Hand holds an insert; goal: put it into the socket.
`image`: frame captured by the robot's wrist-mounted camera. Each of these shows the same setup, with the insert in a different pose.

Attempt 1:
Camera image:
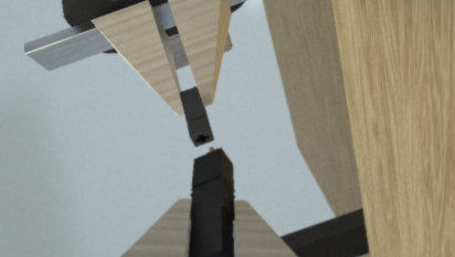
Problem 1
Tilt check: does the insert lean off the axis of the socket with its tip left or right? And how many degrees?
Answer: 12 degrees right
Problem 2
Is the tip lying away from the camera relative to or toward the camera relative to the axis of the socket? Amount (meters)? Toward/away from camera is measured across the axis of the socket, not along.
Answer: 0.0020 m toward
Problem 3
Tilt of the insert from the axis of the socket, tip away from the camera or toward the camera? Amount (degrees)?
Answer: 16 degrees away

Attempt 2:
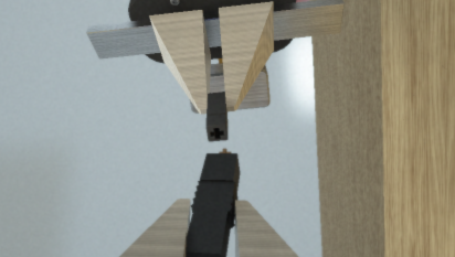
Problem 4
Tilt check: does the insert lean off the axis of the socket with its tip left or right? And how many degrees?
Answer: 9 degrees right
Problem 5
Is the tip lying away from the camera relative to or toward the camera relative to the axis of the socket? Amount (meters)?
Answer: 0.0003 m toward
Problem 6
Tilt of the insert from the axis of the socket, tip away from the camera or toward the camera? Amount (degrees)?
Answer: 1 degree away

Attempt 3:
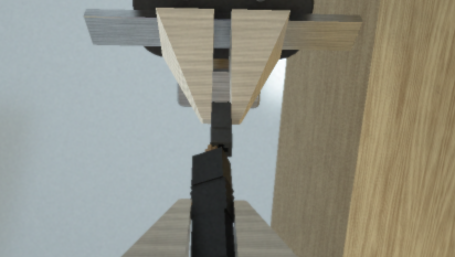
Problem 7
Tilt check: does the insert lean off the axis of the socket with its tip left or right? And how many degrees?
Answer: 2 degrees left
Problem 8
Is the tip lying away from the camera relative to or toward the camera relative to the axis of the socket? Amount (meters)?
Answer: 0.0008 m toward
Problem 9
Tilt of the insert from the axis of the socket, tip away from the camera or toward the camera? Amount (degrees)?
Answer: 0 degrees

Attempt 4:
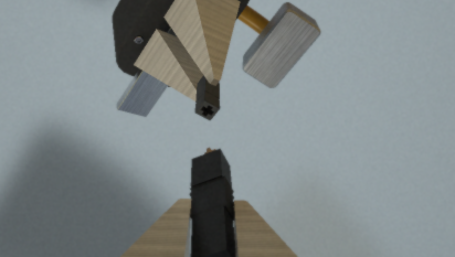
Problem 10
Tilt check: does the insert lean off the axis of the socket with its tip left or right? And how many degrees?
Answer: 2 degrees left
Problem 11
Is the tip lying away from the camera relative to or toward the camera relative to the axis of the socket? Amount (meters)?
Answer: 0.0008 m away
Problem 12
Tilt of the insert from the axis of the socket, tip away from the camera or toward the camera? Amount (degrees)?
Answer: 1 degree away

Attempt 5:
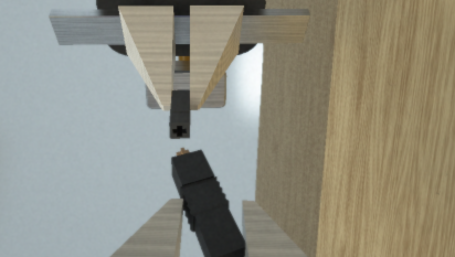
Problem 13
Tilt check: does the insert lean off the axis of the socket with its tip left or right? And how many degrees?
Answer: 18 degrees left
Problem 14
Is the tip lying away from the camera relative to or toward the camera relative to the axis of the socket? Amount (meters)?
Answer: 0.0011 m toward
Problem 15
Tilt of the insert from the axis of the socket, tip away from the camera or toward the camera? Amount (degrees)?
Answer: 1 degree toward

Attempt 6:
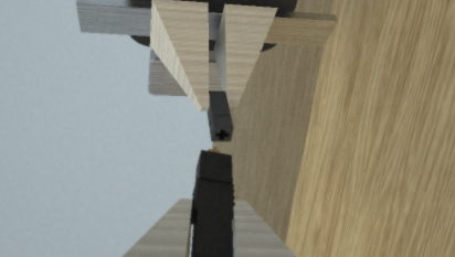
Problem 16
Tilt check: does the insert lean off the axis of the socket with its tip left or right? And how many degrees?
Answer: 7 degrees right
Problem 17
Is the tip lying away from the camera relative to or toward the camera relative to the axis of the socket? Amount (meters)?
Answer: 0.0034 m toward
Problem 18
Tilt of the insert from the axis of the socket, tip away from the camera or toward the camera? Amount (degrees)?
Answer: 6 degrees away

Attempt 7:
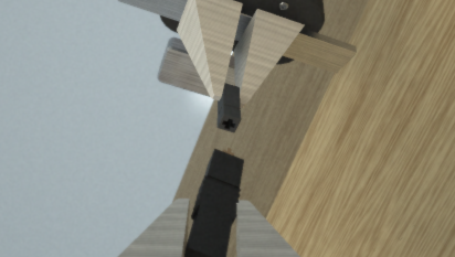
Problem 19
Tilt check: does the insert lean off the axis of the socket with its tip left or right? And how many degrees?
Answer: 9 degrees right
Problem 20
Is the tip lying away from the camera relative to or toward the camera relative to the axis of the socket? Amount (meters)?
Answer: 0.0042 m toward
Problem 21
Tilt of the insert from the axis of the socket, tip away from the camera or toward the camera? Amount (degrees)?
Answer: 4 degrees away

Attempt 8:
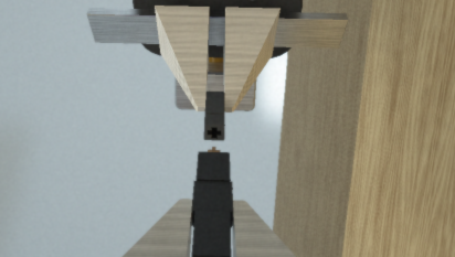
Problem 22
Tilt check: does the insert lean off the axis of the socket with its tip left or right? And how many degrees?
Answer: 0 degrees
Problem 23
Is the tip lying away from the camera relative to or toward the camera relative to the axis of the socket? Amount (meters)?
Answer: 0.0000 m
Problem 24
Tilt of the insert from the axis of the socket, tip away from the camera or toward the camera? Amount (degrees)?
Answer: 0 degrees
